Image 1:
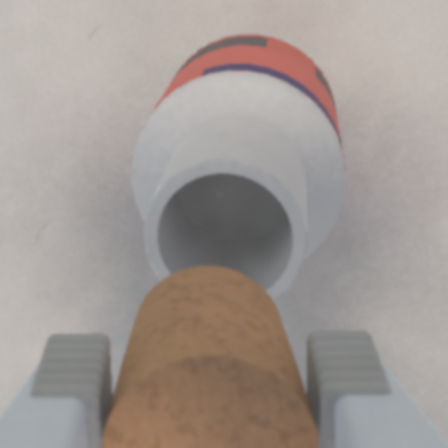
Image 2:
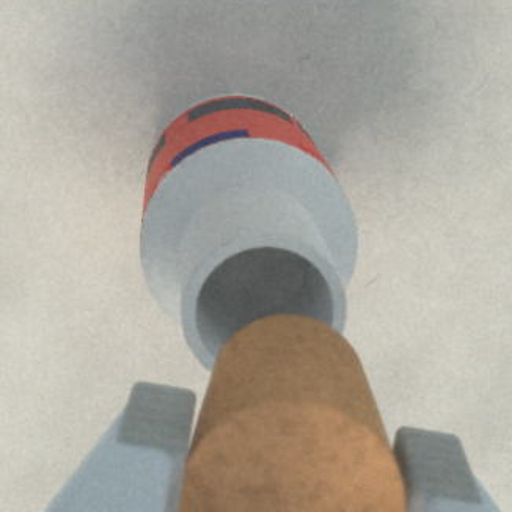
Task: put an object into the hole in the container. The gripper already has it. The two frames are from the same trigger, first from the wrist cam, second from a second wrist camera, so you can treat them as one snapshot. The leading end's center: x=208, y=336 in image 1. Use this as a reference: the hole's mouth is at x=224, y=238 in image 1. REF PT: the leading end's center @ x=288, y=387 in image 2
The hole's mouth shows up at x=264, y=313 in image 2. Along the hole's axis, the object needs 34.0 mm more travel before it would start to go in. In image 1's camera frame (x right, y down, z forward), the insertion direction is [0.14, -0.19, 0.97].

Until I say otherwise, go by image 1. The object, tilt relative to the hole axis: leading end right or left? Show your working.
Leading end at x=208, y=336
20 mm back along its center line: x=209, y=407
If it were straight, that would be at x=193, y=407
The difference has a component of 15.6 px right
At about 7.68 px/mm, that's 15.6 / 7.68 = 2.0 mm
Its rear end leans asin(2.0 / 20) = 6° that way, so its leading end points left
So: left
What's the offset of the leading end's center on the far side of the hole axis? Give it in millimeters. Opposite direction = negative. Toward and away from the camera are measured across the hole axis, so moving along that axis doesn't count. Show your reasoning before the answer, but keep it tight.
Image 1: leading end at x=208, y=336, hole at x=224, y=238
Image 2: leading end at x=288, y=387, hole at x=264, y=313
Let g be the gap along the axis, d the offset away from image 1's camera, and s the offset to the right in image 1
s ≈ 0.6 mm
In image 1 it looks 14.8 mm out along the axis: 0.37 g + 0.93 d = 14.8
In image 2 it looks 11.2 mm out along the axis: 0.39 g - 0.76 d - 0.51 s = 11.2
Solving: g = 34.1 mm, d = 2.4 mm
So: 2.4
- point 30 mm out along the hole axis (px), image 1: x=209, y=309
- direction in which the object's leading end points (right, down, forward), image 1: [0.04, -0.19, 0.98]
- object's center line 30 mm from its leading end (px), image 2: x=291, y=501
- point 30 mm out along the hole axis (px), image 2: x=282, y=390
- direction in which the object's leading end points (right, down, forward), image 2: [0.04, -0.19, 0.98]
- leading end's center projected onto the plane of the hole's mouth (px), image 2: x=266, y=300
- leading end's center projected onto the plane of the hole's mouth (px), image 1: x=225, y=251
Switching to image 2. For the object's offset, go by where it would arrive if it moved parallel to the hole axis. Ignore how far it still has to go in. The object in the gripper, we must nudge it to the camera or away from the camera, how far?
Away from the camera, 2.3 mm.
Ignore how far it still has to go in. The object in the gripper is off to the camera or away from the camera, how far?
To the camera, 2.3 mm.
